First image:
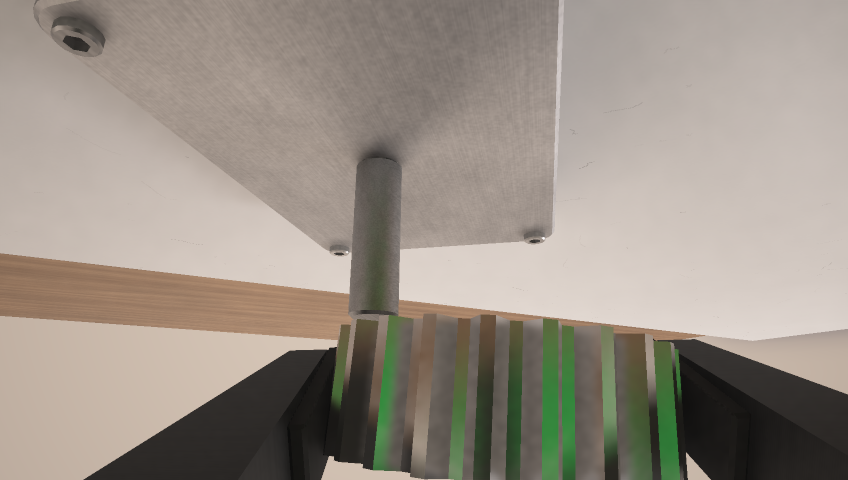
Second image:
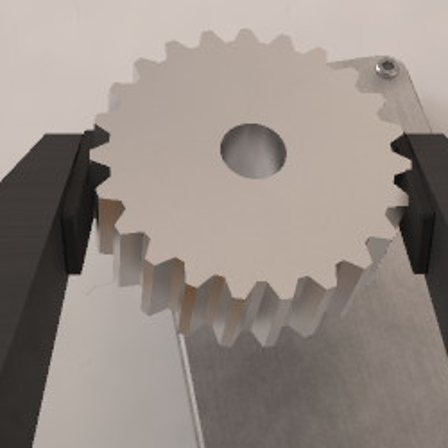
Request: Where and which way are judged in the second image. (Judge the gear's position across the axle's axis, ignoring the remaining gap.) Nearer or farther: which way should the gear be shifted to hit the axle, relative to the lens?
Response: Farther
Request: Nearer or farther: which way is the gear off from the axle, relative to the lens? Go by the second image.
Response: Nearer
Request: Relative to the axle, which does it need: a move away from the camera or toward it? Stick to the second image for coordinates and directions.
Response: away
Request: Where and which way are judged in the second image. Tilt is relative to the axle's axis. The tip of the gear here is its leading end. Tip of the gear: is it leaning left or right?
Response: Left.
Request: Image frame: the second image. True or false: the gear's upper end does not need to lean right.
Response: true
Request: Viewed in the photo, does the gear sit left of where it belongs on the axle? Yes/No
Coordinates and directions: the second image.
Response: Yes
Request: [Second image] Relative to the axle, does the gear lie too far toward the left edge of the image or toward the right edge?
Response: It lies too far toward the left edge.
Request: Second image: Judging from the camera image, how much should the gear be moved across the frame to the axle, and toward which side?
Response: 20 mm toward the right
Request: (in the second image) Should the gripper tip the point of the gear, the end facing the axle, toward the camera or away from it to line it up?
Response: Away from it
